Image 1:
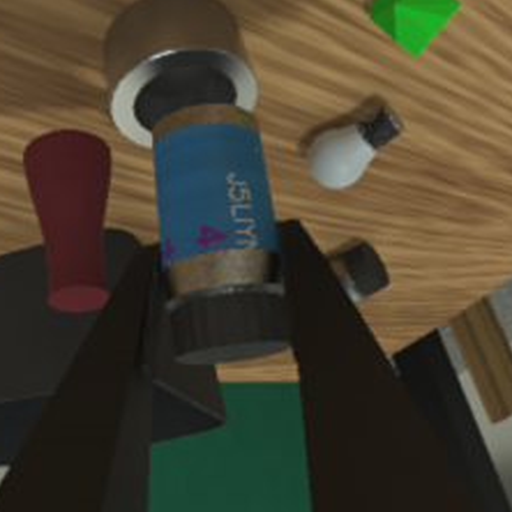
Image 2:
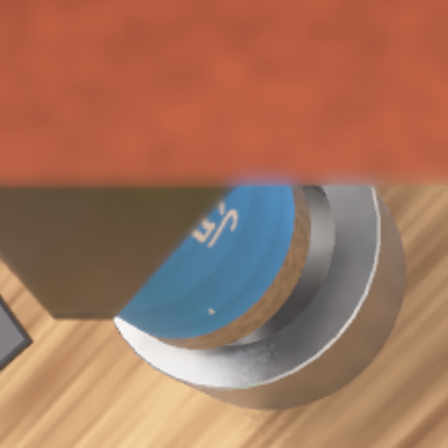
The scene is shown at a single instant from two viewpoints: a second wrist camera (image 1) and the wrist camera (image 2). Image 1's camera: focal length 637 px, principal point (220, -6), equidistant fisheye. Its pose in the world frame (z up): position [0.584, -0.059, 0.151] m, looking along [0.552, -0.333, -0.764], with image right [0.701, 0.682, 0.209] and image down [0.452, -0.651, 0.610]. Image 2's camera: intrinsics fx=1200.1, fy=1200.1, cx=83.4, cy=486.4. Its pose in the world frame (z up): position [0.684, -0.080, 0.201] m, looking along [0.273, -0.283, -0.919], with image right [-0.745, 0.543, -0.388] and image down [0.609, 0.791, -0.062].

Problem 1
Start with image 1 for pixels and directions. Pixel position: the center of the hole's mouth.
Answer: (185, 103)

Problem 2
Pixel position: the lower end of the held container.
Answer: (204, 125)

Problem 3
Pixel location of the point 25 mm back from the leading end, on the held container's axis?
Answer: (214, 206)

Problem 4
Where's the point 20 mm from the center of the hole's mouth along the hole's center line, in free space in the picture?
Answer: (198, 156)

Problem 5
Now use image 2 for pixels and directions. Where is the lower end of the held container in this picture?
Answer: (216, 251)

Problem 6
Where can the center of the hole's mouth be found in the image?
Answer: (231, 244)

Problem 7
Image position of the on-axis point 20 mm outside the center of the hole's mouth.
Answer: (191, 208)

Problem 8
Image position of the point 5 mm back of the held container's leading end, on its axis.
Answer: (201, 240)

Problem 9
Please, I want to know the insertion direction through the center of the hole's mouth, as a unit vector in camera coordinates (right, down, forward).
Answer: [0.39, 0.06, 0.92]

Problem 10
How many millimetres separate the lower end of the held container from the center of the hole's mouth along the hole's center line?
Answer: 10.4 mm

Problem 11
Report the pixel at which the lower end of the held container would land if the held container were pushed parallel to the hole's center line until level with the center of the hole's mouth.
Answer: (236, 268)

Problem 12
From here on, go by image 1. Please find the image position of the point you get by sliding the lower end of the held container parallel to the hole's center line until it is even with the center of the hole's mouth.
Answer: (197, 99)

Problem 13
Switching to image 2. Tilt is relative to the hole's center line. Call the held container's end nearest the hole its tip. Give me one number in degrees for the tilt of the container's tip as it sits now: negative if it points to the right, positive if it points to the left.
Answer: -9.1°

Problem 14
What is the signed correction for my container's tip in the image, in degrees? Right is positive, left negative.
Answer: -9.1°

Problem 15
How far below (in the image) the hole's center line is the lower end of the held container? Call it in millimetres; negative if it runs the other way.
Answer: 3.8

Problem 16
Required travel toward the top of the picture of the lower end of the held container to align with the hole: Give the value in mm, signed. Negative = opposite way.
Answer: 3.8

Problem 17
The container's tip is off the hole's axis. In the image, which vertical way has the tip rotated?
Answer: Down

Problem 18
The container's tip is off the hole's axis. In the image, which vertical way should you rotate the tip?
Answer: Up

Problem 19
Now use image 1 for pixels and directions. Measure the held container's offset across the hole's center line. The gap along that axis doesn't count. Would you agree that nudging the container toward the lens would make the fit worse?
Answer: Yes

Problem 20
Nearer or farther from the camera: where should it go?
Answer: farther
